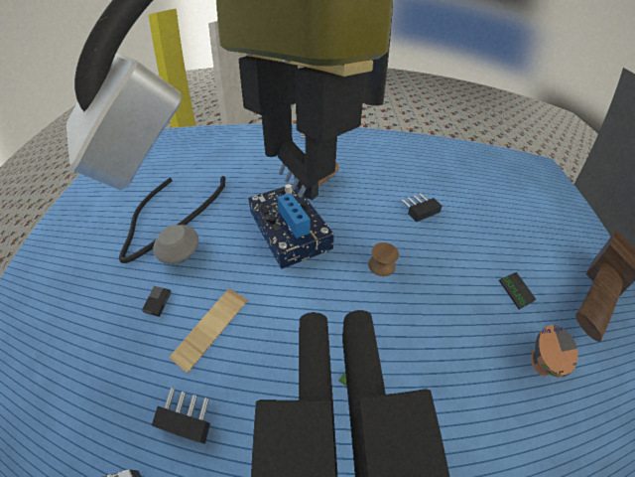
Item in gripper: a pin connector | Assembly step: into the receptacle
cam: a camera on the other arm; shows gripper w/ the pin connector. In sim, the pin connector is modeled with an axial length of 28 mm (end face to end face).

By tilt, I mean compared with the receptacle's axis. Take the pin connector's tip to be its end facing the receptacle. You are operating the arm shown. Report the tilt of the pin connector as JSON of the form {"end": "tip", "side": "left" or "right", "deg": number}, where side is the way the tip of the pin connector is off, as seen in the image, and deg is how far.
{"end": "tip", "side": "left", "deg": 19}
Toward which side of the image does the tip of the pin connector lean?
Left
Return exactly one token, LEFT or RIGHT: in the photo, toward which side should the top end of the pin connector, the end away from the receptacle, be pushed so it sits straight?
LEFT
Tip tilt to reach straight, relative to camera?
10° toward the camera.
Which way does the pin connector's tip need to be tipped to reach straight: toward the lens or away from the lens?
Toward the lens, by 10°.
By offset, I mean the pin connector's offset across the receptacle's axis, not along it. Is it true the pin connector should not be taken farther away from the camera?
Yes
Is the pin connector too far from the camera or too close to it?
Too far from the camera, by 3.6 mm.
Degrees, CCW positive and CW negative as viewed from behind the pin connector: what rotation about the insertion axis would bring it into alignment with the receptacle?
-17°
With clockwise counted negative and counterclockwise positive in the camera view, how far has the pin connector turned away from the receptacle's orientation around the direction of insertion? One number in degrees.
+17°
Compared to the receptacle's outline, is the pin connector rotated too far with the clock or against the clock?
against
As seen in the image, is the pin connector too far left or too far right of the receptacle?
Too far left
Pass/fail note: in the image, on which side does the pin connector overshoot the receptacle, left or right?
Left
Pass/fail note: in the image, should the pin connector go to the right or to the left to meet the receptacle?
To the right
